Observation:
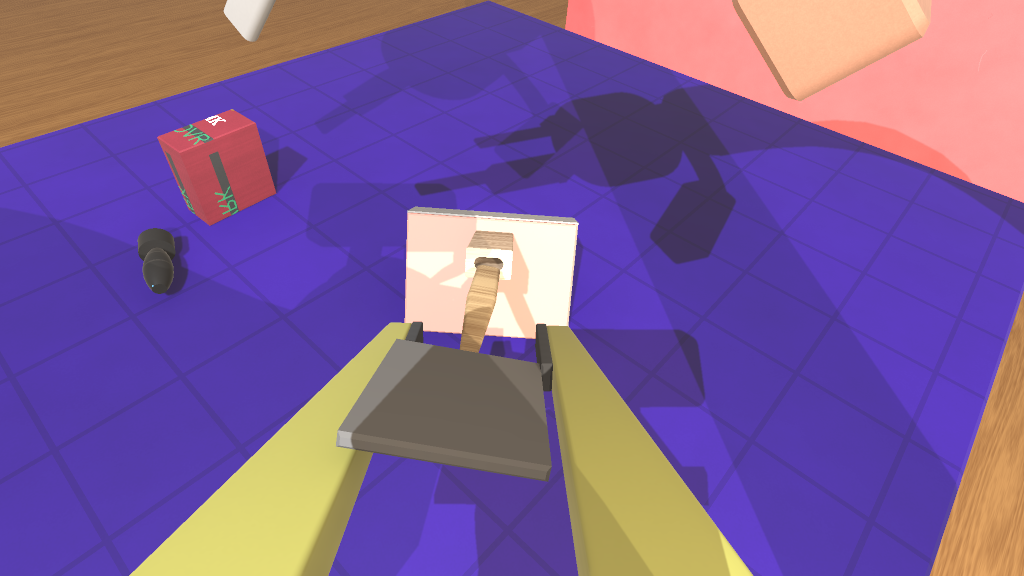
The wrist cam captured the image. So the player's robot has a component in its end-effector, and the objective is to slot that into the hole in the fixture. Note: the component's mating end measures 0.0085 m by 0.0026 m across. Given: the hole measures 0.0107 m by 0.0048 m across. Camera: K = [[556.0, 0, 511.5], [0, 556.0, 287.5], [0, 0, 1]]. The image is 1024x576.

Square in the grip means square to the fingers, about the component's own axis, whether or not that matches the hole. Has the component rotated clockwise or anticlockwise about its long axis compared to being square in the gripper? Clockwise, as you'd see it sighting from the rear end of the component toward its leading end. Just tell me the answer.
Clockwise

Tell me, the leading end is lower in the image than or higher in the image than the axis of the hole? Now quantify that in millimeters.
1 mm lower

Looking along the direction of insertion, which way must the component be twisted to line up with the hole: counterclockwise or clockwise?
counterclockwise

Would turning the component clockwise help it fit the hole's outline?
No.
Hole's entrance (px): (488, 263)
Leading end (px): (488, 268)
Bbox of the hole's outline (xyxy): [474, 256, 503, 270]
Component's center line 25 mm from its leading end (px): (485, 283)
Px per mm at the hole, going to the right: 2.7
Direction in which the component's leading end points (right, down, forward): [0.01, -0.24, 0.97]

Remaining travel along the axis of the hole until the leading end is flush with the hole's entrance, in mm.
Unclear when looking along the axis: roughly 0 to 14 mm. A side view would settle it.
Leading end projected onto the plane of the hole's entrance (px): (488, 267)
